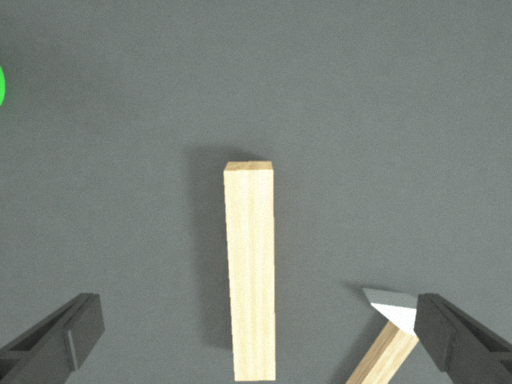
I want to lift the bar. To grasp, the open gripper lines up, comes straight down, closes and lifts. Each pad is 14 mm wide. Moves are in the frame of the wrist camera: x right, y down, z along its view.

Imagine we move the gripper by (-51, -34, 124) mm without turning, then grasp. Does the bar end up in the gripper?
No.

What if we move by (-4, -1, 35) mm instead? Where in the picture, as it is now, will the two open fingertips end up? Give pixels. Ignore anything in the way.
(132, 280) and (367, 280)

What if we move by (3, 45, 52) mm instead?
(159, 363) and (368, 364)

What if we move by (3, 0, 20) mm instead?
(135, 293) and (398, 293)

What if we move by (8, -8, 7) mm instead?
(134, 282) and (426, 283)
